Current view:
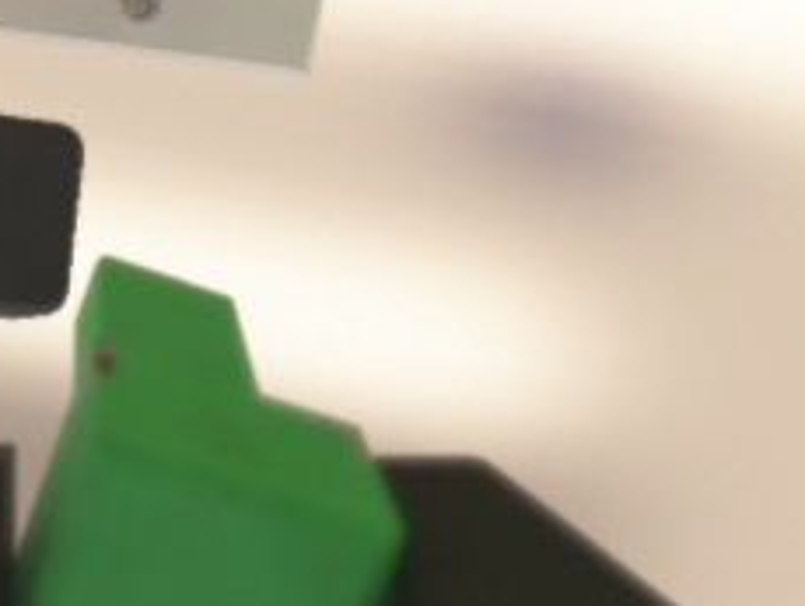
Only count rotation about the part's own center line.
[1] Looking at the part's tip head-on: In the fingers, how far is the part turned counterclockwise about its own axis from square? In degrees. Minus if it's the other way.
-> 19
